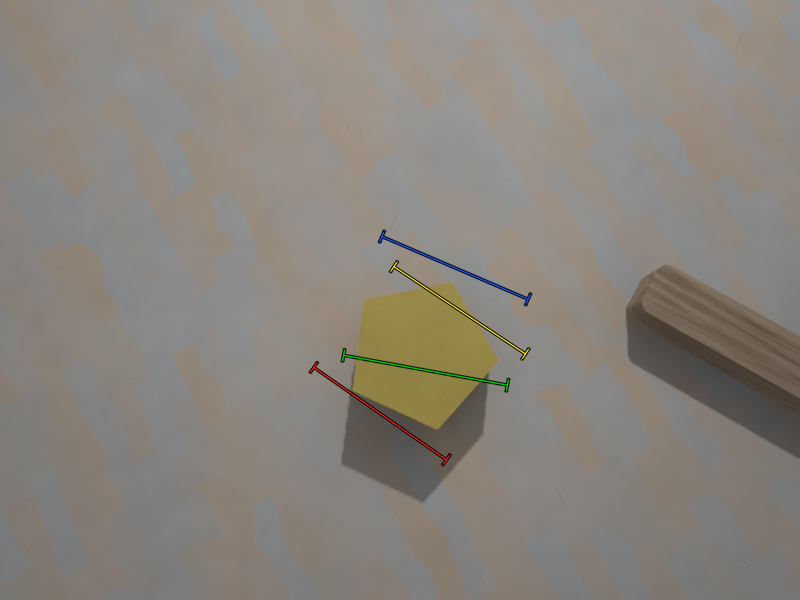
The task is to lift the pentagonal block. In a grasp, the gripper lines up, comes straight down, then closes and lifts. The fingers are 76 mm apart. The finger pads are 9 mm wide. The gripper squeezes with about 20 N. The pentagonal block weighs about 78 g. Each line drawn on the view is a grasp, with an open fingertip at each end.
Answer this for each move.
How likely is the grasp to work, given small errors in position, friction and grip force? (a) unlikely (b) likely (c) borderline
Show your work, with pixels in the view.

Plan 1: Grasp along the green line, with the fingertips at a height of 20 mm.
Open fingertips: [343, 355] and [507, 385]
Way in: clear.
The fingers overlap it by 11 mm from their tips.
Width at the pads: 58 mm
Once gripped, the pads press on it about 20° from head-on.
Weight: about 78 g
Center of mass: [420, 355], 7 mm horizontally from the middle of where it's gripped
The pads can hold that.
Answer: b
